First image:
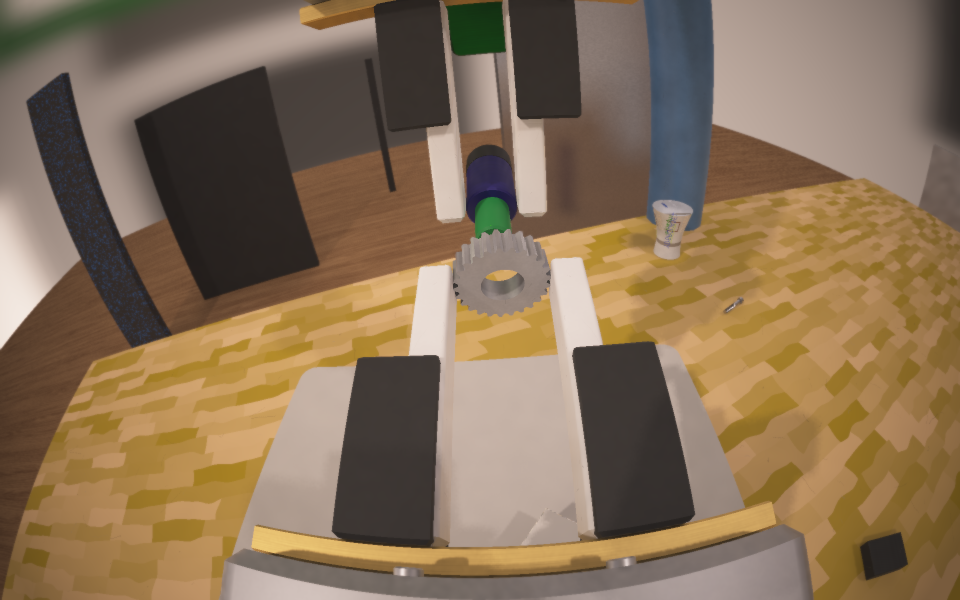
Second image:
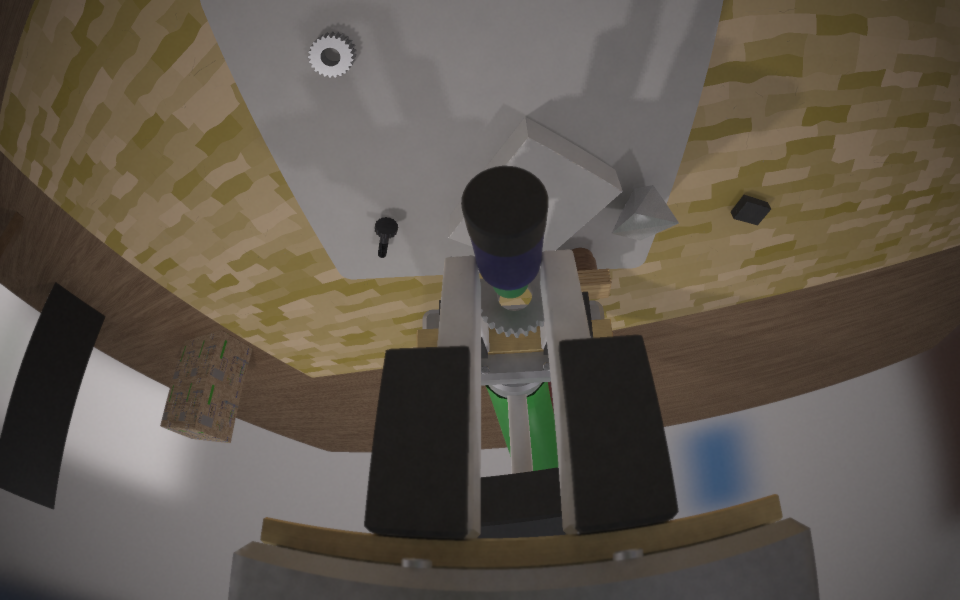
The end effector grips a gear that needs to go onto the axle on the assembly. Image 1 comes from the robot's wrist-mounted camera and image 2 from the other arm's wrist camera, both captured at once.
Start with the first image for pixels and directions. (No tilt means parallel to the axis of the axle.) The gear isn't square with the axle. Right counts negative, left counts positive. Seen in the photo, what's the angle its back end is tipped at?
-3°

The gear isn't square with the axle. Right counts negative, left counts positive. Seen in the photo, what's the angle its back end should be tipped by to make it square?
3°

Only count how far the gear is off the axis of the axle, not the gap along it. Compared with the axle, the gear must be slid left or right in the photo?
Left

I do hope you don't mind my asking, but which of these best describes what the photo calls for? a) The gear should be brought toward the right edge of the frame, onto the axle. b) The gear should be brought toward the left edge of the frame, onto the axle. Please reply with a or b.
b
